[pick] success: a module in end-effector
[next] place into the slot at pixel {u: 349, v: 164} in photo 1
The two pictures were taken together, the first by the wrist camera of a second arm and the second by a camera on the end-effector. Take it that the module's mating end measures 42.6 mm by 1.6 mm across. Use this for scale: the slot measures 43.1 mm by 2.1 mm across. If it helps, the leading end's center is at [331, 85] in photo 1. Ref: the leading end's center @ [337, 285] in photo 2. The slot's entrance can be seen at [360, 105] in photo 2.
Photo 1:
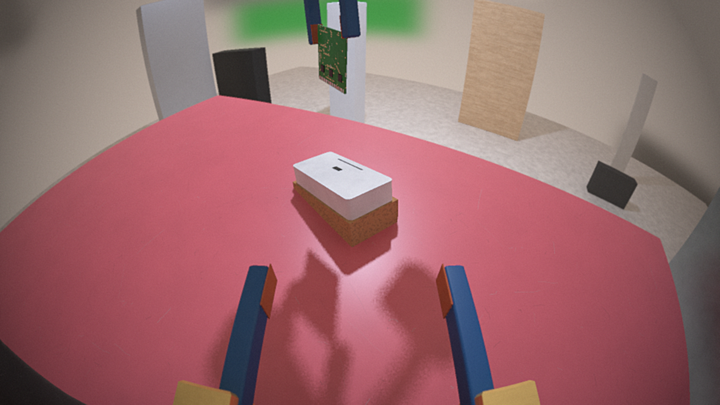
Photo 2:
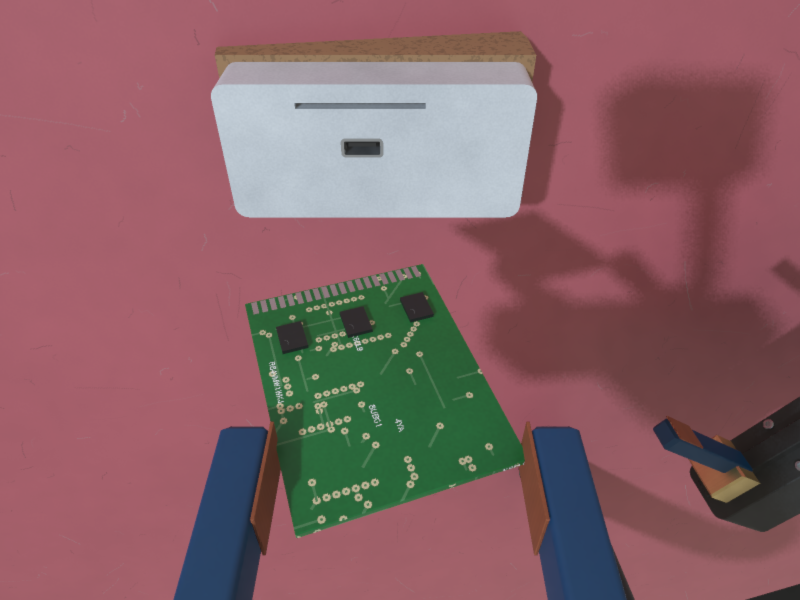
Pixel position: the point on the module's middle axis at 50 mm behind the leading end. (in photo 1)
[331, 33]
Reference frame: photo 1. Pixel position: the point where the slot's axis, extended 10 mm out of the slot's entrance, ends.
[348, 155]
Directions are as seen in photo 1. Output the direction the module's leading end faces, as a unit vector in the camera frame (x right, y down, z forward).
[-0.04, 0.63, 0.77]
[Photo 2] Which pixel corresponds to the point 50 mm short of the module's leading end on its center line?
[409, 474]
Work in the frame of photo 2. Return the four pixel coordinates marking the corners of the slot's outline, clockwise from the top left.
[294, 102], [425, 102], [425, 109], [295, 109]
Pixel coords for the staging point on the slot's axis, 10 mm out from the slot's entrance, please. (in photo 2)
[358, 118]
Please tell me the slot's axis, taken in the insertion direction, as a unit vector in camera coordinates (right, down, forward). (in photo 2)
[0.00, -0.66, 0.75]
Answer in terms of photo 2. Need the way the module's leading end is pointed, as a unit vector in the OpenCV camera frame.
[-0.33, -0.69, 0.65]
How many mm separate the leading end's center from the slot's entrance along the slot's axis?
81.3 mm
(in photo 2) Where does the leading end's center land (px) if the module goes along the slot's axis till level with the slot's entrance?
[356, 130]
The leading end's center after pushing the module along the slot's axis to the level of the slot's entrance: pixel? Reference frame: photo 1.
[341, 166]
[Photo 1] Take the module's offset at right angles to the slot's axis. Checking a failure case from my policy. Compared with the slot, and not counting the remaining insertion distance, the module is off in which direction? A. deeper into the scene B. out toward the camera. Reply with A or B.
B
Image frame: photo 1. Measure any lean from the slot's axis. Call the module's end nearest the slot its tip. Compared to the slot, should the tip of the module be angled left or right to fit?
Right.
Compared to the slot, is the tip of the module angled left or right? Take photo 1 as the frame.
Left.
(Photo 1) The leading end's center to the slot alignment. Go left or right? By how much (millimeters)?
right, 8.2 mm
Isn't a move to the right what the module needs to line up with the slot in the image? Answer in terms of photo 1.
Yes
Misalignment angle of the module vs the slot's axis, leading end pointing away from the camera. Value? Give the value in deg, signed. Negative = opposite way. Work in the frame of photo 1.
+19
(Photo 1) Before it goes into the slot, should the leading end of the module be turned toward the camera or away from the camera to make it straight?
toward
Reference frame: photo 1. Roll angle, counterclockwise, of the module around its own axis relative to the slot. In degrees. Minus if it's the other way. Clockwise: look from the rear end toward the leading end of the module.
0
